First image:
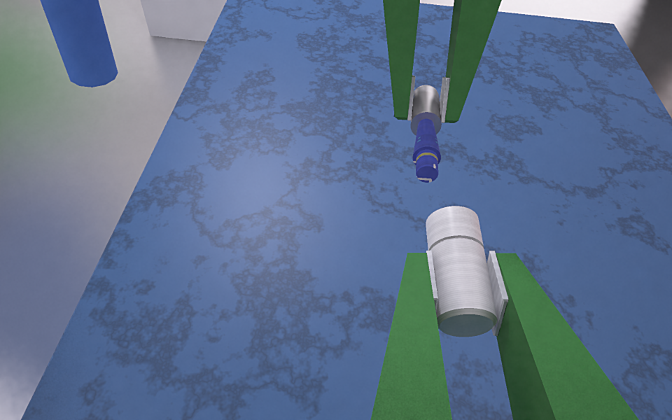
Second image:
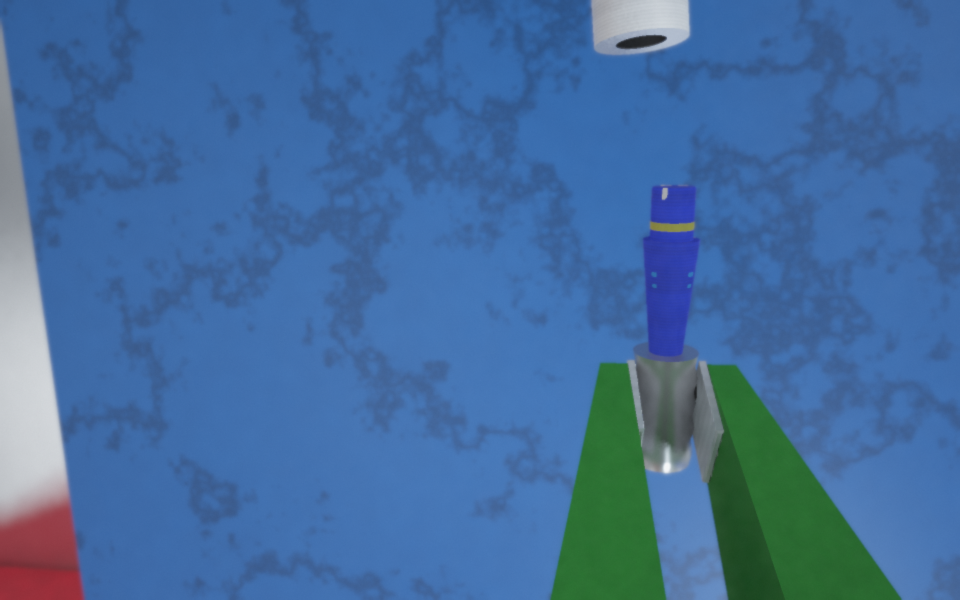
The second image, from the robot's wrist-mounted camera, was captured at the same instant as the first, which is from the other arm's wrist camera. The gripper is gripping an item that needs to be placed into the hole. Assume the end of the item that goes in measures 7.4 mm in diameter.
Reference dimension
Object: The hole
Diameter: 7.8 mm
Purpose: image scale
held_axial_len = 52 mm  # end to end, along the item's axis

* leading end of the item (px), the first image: (427, 174)
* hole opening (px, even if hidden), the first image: (451, 222)
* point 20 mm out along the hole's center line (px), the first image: (445, 173)
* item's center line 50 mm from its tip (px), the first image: (425, 98)
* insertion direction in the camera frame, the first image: [-0.06, 0.77, -0.64]
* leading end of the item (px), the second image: (673, 186)
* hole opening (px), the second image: (641, 42)
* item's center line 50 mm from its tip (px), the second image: (660, 450)
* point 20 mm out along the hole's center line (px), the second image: (647, 167)
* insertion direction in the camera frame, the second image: [-0.08, -0.99, -0.12]
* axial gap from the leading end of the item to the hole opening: 23.3 mm
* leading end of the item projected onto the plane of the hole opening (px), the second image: (667, 45)
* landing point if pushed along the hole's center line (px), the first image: (432, 230)
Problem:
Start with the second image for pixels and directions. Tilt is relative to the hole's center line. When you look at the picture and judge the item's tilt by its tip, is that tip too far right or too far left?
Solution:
The tip is too far right.
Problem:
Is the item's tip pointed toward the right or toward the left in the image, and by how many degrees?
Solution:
Toward the right, 5°
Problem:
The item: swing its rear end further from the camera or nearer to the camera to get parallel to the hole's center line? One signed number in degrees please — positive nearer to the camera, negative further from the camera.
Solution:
6
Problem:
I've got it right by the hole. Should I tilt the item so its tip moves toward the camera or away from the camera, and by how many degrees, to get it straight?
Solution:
Tip away from the camera, 6°
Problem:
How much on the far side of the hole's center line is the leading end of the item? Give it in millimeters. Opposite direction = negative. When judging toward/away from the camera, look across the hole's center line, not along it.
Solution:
4.9
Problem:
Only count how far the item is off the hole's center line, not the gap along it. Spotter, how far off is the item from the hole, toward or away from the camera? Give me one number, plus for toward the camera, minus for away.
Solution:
-4.9 mm
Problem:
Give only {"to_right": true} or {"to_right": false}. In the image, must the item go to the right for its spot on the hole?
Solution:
{"to_right": false}
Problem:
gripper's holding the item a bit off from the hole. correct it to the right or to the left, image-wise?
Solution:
to the left
